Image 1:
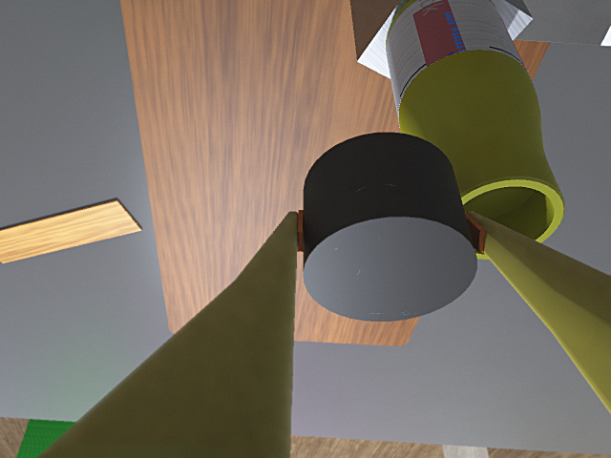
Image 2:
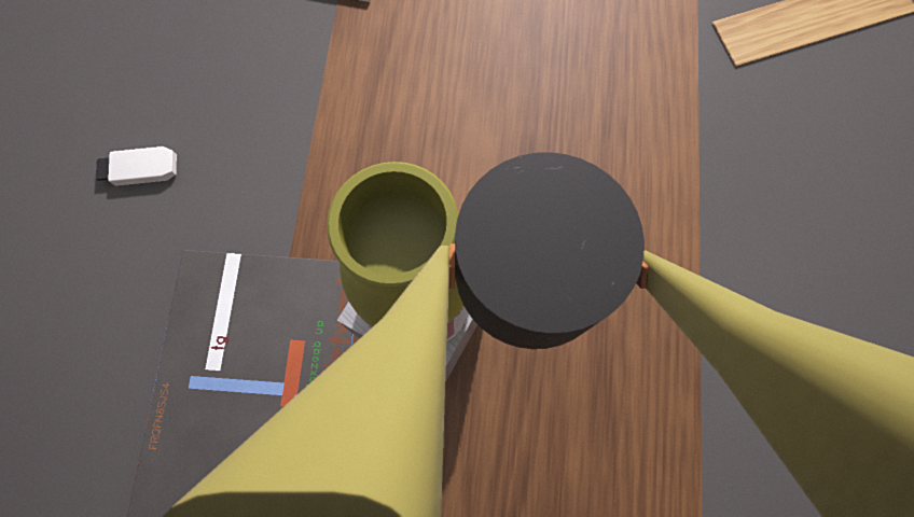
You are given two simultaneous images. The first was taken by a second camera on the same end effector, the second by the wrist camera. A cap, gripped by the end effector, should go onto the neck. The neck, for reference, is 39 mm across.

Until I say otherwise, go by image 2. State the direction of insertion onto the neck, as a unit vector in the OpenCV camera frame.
[0.00, 0.27, 0.96]
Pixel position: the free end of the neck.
(392, 221)
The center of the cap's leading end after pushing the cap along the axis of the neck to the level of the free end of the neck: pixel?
(532, 272)
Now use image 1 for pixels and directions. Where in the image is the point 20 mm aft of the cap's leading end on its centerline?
(385, 242)
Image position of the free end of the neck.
(501, 222)
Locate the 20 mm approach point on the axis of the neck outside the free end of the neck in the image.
(517, 273)
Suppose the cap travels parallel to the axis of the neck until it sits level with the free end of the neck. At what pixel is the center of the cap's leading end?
(377, 187)
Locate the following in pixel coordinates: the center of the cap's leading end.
(378, 190)
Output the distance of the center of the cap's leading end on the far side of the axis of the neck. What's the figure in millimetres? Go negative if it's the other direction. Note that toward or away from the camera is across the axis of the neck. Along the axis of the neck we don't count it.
-28
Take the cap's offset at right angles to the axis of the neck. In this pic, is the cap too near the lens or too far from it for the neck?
Too near
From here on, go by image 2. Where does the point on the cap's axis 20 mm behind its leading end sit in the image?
(542, 251)
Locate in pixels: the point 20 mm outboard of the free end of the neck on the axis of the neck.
(384, 196)
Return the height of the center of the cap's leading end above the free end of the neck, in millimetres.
2
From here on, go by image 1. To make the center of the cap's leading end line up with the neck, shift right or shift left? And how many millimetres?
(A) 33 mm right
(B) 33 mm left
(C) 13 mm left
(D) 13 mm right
A
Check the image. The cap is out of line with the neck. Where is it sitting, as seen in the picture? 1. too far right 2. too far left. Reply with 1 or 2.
2
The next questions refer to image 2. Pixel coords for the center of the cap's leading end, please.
(532, 271)
